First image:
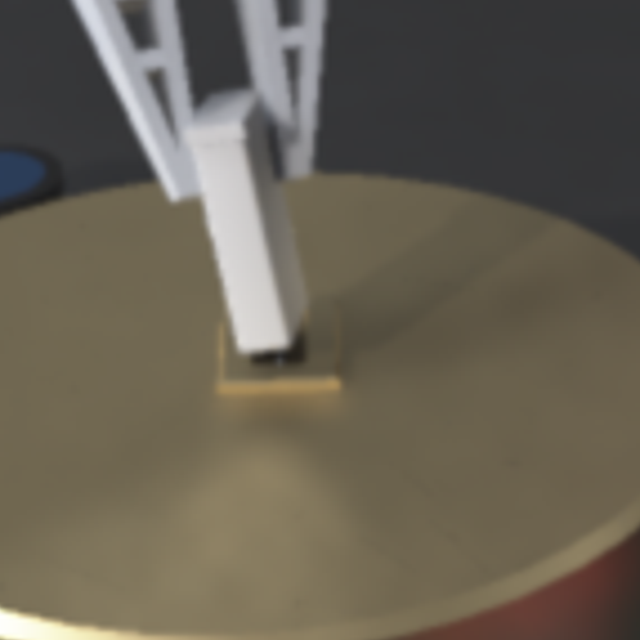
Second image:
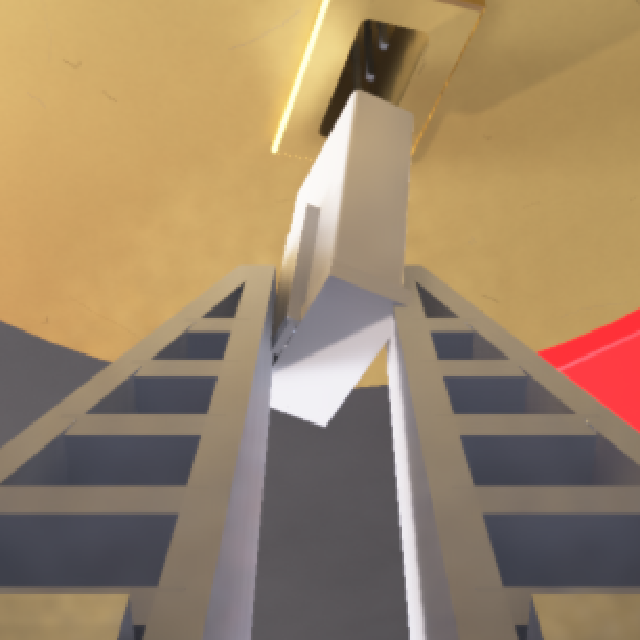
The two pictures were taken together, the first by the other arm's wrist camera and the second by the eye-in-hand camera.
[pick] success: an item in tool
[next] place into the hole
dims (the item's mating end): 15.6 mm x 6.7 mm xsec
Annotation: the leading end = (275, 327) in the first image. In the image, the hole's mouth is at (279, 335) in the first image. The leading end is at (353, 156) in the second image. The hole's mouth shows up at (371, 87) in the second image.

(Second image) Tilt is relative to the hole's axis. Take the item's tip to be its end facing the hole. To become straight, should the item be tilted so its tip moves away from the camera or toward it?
It should be tilted so its tip moves toward the camera.
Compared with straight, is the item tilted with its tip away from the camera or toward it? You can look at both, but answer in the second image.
It's tilted with its tip away from the camera.
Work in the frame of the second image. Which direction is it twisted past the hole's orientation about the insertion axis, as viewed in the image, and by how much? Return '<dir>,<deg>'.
clockwise,7
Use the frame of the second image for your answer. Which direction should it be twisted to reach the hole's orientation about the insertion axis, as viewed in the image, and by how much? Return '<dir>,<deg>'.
counterclockwise,7
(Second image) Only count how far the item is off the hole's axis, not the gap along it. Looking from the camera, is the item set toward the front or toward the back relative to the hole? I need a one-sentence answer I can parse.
It is set toward the back.
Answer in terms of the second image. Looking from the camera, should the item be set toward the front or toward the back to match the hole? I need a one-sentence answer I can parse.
It should be set toward the front.
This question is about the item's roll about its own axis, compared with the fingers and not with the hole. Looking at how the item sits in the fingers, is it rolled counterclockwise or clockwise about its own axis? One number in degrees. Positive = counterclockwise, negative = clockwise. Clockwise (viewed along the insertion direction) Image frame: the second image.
-24
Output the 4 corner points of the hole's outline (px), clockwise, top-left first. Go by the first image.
(253, 308), (306, 306), (306, 363), (250, 366)
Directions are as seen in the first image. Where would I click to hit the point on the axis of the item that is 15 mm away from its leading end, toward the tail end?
(250, 217)
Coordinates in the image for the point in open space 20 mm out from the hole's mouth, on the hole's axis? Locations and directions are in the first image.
(270, 196)
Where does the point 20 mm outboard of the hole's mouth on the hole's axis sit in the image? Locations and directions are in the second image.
(380, 233)
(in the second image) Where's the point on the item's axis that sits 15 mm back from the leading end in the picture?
(341, 247)
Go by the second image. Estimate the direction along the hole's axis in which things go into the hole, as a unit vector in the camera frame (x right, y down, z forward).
[-0.02, -0.81, 0.58]
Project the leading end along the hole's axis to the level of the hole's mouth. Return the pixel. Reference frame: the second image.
(352, 128)
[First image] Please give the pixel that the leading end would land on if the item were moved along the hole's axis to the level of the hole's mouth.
(277, 357)
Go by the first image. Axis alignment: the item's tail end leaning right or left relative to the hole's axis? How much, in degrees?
9° left
